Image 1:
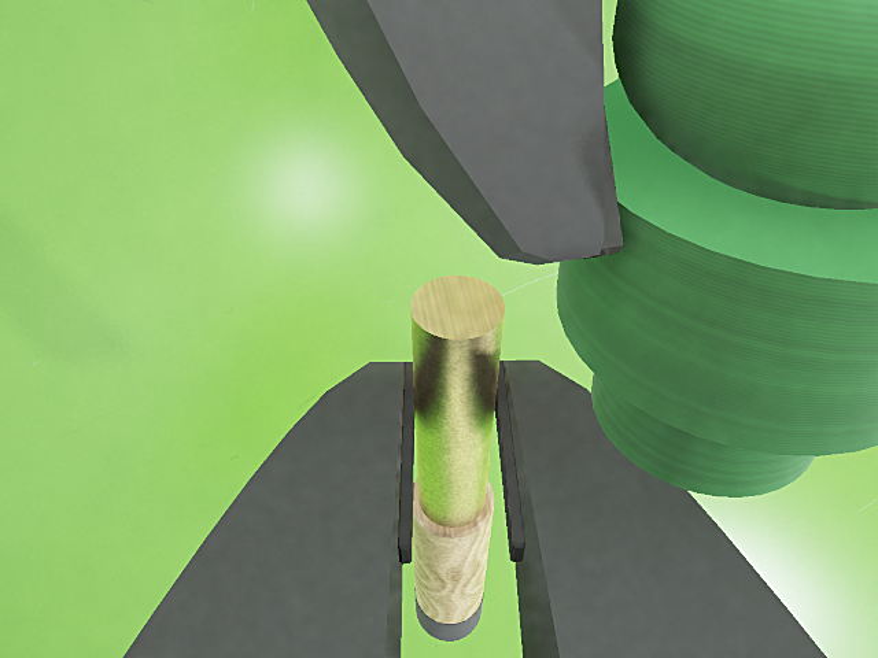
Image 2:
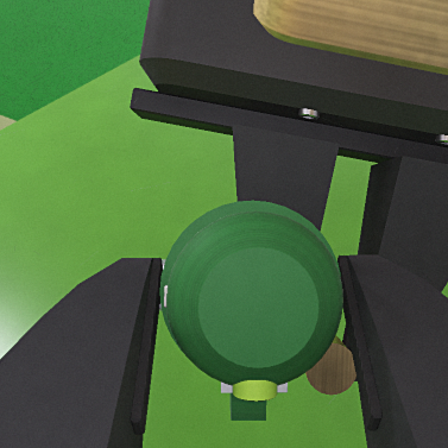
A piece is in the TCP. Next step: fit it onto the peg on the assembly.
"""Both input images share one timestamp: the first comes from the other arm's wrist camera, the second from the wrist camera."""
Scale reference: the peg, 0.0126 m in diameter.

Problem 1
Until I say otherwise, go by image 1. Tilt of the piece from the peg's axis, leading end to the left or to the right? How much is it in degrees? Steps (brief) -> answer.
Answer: Leading end at [700, 403]
30 mm back along its center line: [797, 149]
If it were straight, that would be at [820, 152]
The difference has a component of 22.8 px to the left
At about 14.58 px/mm, that's 22.8 / 14.58 = 1.6 mm
Its tail end leans asin(1.6 / 30) = 3° that way, so its leading end points to the right
Final answer: Right, 3°

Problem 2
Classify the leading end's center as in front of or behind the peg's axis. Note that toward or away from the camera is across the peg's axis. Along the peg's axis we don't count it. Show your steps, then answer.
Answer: Image 1: leading end at [700, 403], peg at [457, 305]
Image 2: leading end at [243, 272], peg at [331, 368]
Let g be the gap along the axis, d the offset away from image 1's camera, and s the offset to the right in image 1
s ≈ 30.2 mm
In image 1 it looks -9.9 mm out along the axis: 0.73 g + 0.66 d - 0.17 s = -9.9
In image 2 it looks -5.5 mm across the axis (right is positive): -0.87 d - 0.5 s = -5.5
Solving: g = 3.4 mm, d = -11.0 mm
Final answer: In front

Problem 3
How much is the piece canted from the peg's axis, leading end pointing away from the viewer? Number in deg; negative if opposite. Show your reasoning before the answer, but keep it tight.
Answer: If it were straight, the piece would be seen about 43° from end-on
It's seen about 43° from end-on
Its tail end leans 43 - 43 = 0°
Final answer: 0
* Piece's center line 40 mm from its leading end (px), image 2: [255, 300]
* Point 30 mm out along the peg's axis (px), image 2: [358, 411]
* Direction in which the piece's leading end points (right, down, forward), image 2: [-0.05, -0.02, 1.00]
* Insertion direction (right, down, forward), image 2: [0.00, 0.01, 1.00]
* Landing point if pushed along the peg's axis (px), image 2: [243, 271]
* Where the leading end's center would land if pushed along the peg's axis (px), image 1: [691, 421]

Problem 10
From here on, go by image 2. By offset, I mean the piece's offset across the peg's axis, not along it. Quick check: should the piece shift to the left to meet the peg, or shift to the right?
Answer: It should shift to the right.

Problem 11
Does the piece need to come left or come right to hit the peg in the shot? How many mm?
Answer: Right, 21.5 mm
